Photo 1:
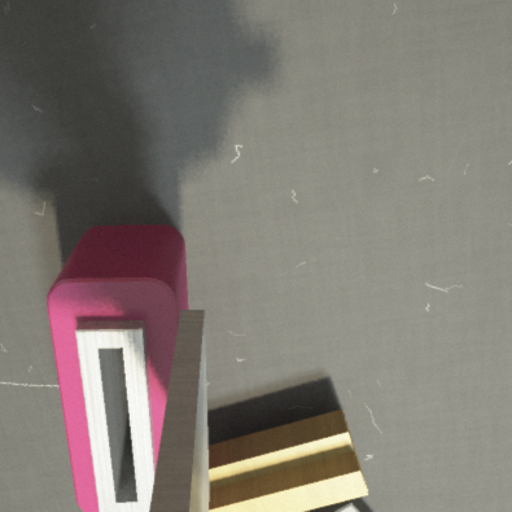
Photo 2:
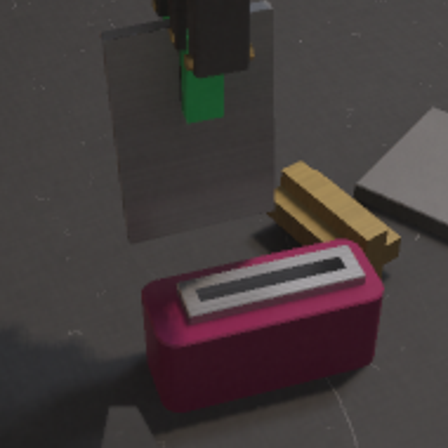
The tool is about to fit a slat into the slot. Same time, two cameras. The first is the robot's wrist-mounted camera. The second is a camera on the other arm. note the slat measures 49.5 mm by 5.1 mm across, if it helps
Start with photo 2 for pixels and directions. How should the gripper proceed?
Move the slat 23.2 mm right and 14.7 mm to the near side. Then slide it straight in.
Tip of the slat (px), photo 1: (196, 404)
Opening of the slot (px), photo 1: (119, 430)
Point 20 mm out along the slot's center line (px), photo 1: (102, 496)
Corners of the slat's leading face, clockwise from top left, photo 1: (180, 309), (204, 309), (209, 488), (188, 488)
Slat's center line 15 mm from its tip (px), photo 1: (192, 454)
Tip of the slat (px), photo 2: (201, 222)
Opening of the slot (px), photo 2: (271, 278)
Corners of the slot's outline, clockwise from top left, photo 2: (194, 289), (339, 256), (346, 268), (200, 302)
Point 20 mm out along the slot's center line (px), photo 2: (273, 232)
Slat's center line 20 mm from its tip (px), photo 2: (198, 175)
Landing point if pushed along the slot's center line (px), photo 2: (201, 248)
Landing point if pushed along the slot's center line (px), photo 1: (198, 373)
